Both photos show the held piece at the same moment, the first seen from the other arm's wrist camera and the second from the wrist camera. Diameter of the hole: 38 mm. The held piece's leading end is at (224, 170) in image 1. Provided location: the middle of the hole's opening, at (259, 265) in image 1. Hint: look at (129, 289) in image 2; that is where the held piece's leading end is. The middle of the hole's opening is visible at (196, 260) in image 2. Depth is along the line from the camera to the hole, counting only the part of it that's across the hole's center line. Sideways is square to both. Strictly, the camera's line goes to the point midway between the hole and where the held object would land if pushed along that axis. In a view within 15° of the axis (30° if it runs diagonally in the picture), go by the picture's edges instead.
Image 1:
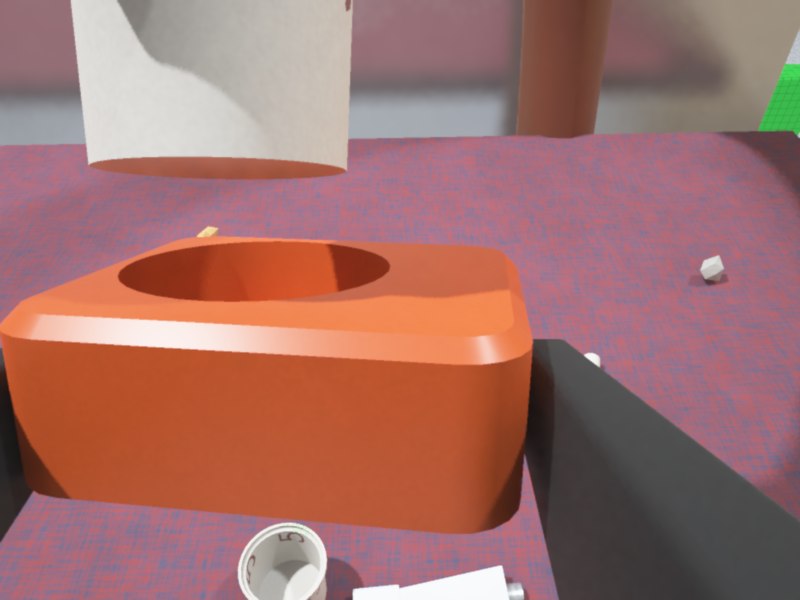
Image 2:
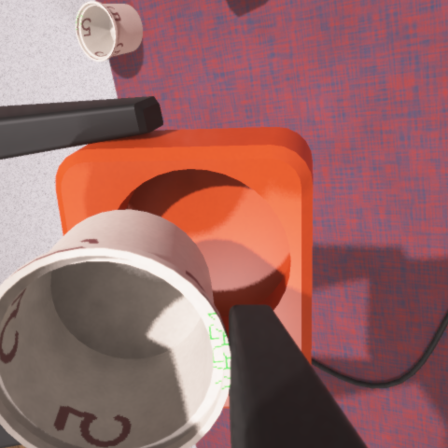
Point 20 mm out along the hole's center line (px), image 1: (252, 122)
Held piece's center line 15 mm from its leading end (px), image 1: (220, 44)
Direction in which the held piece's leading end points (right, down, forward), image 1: [0.00, 0.99, 0.11]
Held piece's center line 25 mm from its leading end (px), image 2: (106, 357)
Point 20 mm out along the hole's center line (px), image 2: (176, 305)
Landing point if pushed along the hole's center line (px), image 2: (149, 259)
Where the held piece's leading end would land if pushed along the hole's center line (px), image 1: (231, 282)
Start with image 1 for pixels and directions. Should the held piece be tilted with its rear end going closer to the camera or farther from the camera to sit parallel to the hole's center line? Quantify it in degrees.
Closer, 9.3°
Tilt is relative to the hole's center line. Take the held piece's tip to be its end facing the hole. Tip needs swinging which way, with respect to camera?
Away from the camera.
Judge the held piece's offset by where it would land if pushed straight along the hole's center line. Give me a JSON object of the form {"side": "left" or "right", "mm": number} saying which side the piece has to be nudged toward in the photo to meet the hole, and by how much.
{"side": "right", "mm": 3.9}
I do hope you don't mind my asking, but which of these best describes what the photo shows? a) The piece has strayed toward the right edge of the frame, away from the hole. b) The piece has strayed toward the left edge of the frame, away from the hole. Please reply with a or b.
b
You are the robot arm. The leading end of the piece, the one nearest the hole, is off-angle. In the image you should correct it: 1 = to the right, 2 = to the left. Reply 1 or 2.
1
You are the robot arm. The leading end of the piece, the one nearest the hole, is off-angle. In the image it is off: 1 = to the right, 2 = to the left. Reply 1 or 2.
2
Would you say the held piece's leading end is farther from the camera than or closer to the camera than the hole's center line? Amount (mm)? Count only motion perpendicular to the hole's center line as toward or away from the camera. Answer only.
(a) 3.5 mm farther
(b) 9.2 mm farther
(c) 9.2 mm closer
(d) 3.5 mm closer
c
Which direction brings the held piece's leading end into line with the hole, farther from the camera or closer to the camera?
Farther
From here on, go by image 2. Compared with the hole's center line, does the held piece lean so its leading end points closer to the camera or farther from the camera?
Farther
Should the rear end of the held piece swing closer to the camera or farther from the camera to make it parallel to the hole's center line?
Farther
